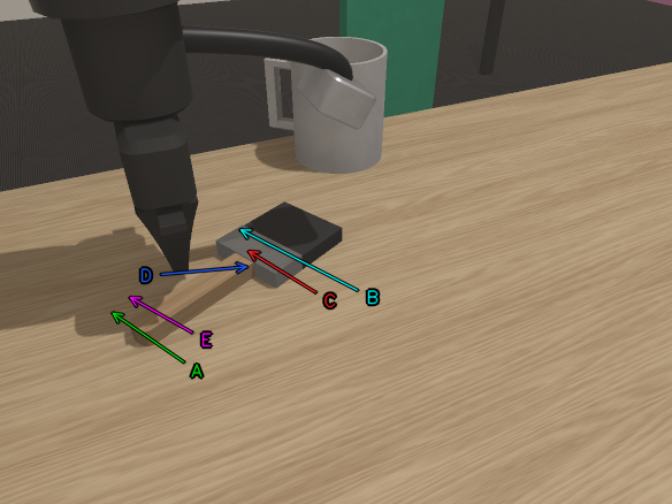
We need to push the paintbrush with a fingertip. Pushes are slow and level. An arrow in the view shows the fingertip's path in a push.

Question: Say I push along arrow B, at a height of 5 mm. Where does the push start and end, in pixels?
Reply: From [357, 290] to [241, 229]

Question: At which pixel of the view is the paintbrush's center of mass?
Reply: [254, 257]

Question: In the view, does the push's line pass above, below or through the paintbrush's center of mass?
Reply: Above it

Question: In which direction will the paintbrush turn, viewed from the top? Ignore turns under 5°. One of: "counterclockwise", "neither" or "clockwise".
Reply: counterclockwise
